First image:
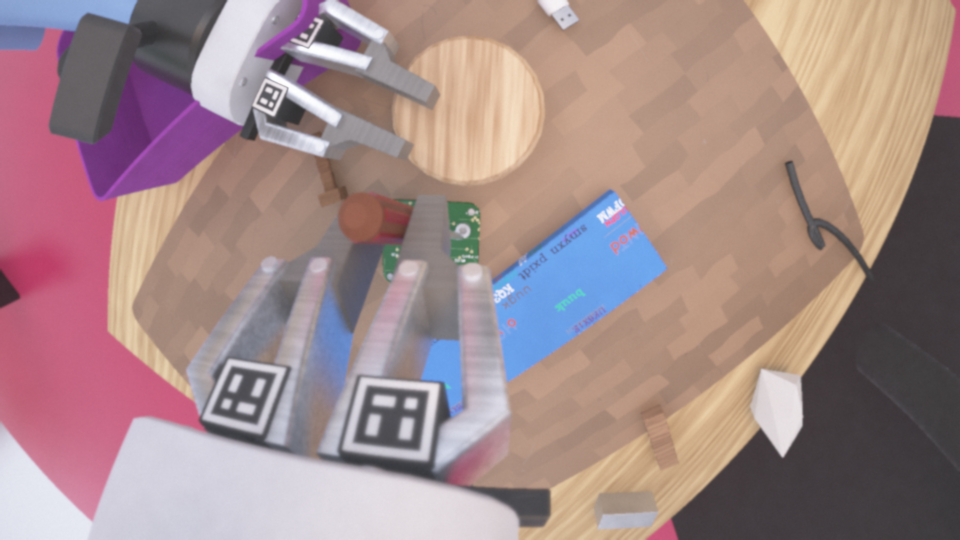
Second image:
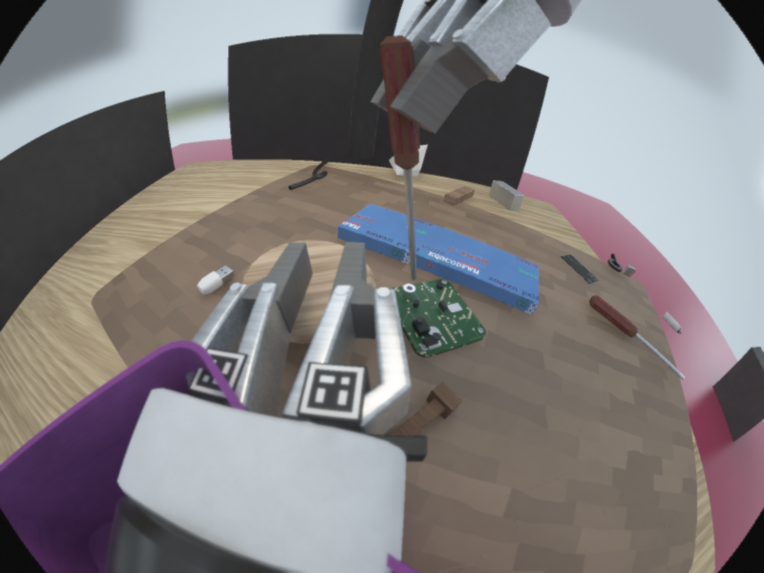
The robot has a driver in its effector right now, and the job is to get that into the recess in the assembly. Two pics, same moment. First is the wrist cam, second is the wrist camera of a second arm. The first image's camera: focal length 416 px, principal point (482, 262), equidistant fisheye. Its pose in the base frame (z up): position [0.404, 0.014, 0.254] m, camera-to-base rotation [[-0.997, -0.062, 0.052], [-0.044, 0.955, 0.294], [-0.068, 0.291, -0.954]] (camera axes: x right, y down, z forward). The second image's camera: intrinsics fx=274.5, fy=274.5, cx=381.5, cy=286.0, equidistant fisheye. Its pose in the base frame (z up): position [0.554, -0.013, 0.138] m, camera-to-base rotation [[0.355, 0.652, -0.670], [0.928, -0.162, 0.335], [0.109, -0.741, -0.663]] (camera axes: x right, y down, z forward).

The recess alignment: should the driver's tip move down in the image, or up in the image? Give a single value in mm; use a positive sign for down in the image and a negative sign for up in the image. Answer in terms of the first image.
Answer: -1.6
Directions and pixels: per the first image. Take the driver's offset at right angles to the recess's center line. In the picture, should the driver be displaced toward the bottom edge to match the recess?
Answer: No
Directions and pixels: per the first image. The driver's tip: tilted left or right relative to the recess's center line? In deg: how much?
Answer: 3° right
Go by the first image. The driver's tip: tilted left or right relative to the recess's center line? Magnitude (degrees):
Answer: 3° right
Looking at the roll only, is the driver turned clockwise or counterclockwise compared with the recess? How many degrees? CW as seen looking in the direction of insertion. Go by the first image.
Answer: Hard to tell from this view: somewhere between 26° clockwise and 8° counterclockwise. A closer look or another angle would help.
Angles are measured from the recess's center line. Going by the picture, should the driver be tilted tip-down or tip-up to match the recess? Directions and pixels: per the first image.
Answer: tip-up
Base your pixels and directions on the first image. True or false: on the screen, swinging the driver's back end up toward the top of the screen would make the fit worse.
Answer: True
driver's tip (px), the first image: (460, 236)
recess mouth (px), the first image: (462, 230)
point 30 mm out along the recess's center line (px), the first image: (456, 243)
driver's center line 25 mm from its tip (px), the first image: (452, 235)
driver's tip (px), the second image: (413, 278)
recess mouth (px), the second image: (409, 287)
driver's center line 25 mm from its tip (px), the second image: (412, 252)
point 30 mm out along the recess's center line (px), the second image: (417, 253)
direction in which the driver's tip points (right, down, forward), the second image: [0.11, 0.63, 0.77]
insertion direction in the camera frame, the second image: [-0.11, 0.74, 0.66]
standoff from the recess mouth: 8.8 mm
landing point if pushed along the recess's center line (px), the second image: (411, 287)
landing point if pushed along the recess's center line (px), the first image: (462, 233)
